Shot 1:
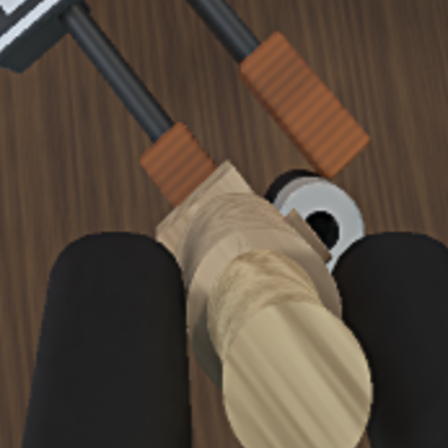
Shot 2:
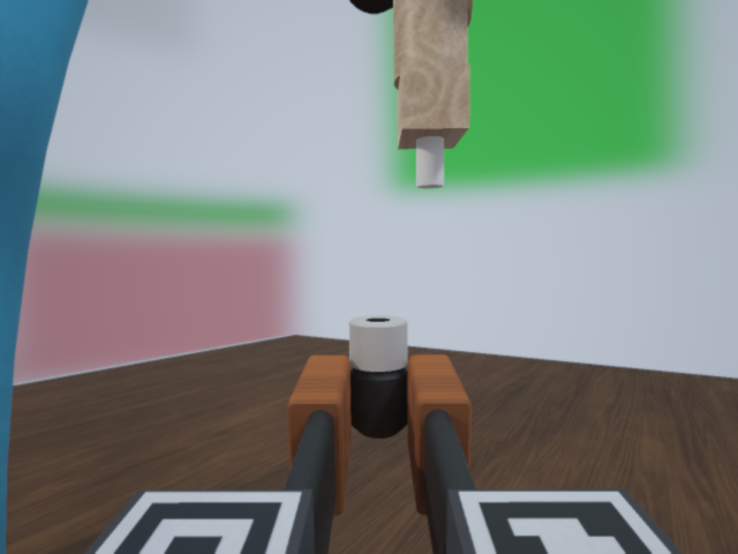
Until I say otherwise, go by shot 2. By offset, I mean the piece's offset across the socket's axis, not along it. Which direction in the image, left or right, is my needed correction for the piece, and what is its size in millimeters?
Left, 10.3 mm
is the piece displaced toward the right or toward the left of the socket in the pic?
toward the right
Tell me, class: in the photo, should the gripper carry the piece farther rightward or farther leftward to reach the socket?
It should carry it farther leftward.
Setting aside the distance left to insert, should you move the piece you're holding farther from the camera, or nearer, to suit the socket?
Farther
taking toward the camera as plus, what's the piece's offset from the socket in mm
+11.4 mm
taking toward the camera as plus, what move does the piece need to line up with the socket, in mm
-11.4 mm
